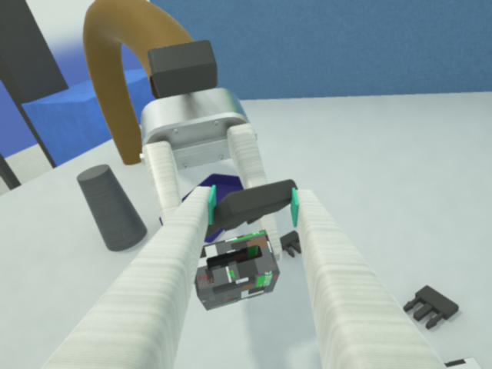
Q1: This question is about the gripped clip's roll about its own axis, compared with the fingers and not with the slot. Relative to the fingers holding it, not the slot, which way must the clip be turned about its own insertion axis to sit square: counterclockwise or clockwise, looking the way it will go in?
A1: Clockwise

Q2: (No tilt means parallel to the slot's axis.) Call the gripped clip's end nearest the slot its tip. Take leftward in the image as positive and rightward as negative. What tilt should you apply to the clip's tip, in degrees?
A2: -25°

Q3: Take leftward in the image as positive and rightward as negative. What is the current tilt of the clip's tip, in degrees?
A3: 25°

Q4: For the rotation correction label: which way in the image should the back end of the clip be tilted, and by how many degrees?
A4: Left, 25°

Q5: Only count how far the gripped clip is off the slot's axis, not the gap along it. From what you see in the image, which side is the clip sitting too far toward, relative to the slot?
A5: The left

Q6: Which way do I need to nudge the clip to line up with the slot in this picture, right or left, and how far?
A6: Right, 2 mm

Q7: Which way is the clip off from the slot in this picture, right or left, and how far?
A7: Left, 2 mm

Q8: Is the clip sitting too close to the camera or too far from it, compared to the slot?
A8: Too far

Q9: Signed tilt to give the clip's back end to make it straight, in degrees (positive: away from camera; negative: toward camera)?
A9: +6°

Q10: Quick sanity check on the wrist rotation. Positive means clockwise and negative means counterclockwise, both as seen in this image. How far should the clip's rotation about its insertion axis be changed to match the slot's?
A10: 9°
